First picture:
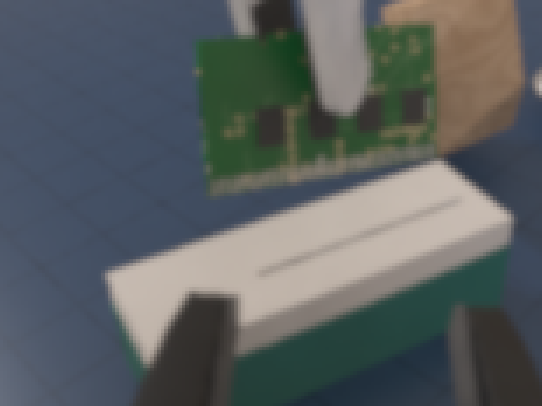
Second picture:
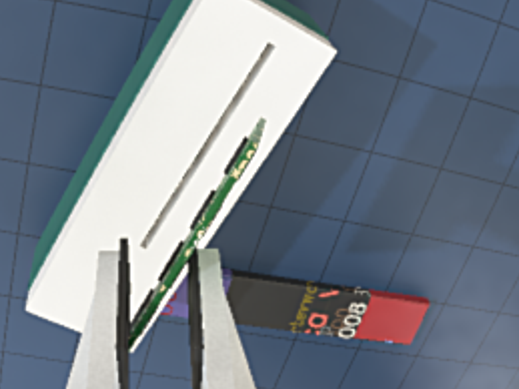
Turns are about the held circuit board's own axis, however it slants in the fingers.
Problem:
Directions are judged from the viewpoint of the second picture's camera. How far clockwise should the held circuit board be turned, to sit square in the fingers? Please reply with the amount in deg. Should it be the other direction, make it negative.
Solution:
-30
